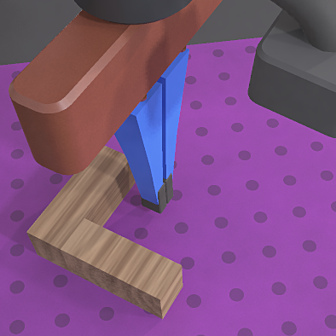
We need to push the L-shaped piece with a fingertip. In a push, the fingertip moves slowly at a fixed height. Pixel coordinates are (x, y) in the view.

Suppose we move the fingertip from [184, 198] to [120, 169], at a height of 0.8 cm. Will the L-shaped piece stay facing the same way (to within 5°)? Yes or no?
No
